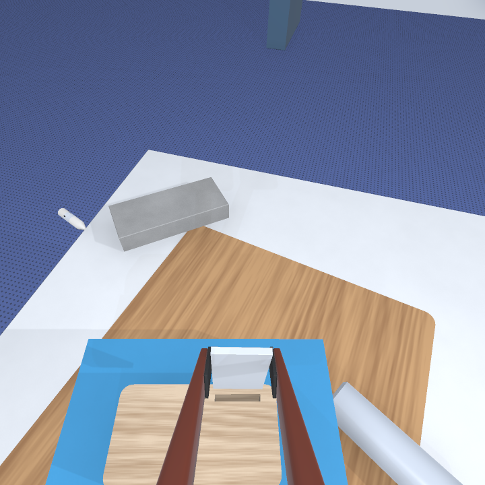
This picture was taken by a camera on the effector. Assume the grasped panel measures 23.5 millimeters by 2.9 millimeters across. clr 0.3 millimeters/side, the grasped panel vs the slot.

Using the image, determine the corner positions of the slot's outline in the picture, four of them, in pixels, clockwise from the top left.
[214, 394], [260, 394], [260, 401], [214, 401]
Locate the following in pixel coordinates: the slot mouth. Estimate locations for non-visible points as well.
[237, 397]
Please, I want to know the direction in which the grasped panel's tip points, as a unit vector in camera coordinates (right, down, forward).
[-0.04, 0.63, 0.78]
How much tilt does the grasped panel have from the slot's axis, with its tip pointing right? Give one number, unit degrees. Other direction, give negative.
-1
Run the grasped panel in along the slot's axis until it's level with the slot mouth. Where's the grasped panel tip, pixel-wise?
[237, 397]
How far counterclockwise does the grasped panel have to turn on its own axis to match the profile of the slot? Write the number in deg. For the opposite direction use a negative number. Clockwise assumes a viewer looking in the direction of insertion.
0
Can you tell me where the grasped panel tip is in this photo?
[237, 385]
